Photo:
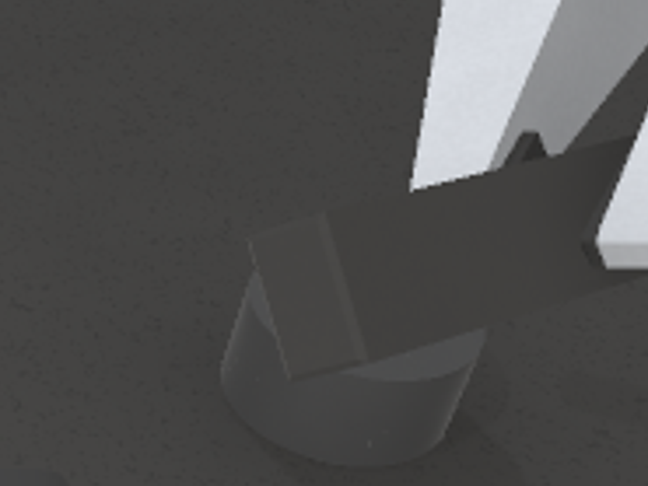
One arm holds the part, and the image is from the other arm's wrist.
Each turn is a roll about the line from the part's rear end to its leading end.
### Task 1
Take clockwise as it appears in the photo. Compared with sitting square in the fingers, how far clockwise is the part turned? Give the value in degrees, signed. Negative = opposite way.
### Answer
-15
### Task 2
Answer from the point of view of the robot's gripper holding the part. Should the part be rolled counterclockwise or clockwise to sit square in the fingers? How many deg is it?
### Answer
counterclockwise, 15°
